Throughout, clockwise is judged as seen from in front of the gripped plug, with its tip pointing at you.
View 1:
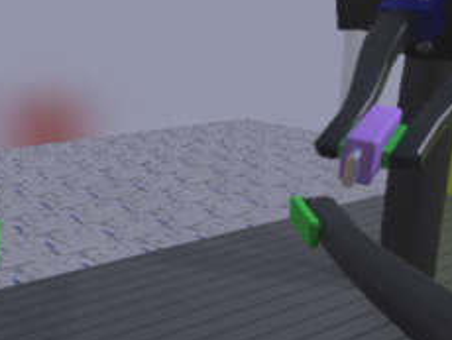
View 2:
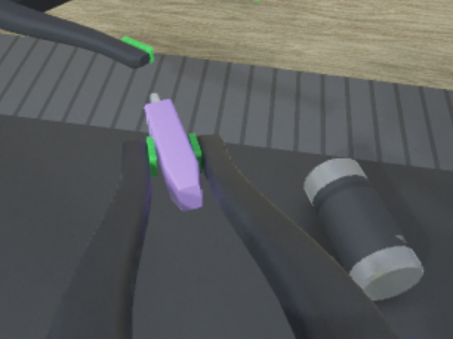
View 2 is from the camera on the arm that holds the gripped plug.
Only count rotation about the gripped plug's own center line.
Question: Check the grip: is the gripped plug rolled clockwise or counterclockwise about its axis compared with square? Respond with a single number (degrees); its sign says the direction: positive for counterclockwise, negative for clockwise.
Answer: -6
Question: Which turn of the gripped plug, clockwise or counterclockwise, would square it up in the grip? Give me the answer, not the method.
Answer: Counterclockwise
